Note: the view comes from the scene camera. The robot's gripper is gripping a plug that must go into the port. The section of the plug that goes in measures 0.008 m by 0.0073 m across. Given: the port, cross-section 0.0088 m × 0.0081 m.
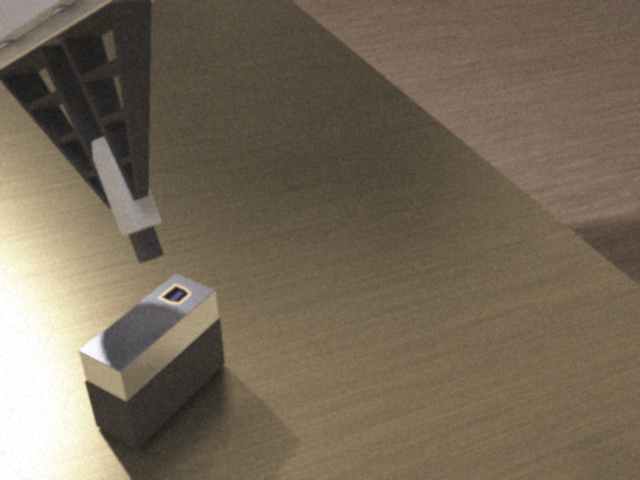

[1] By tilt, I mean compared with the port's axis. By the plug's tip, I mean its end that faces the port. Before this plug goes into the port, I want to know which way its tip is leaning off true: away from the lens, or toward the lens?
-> Toward the lens
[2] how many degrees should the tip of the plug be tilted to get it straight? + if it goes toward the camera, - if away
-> -31.6°
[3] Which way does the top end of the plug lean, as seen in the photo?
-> Left
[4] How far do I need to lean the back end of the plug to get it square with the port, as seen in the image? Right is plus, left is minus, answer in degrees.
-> 11.0°
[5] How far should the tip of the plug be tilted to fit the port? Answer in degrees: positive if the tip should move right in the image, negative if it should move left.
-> -11.0°
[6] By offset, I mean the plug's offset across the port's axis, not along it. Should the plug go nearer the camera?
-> No
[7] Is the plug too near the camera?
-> Yes
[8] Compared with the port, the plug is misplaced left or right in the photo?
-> Left
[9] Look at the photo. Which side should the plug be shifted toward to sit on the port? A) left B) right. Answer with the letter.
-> B
